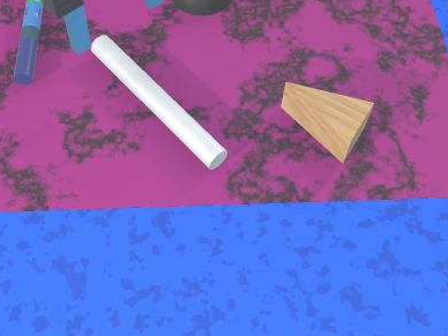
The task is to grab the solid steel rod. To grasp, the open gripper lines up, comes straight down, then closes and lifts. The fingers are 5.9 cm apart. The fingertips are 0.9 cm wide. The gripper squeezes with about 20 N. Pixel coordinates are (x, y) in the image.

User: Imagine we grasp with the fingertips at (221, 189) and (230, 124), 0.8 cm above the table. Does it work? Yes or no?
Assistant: No
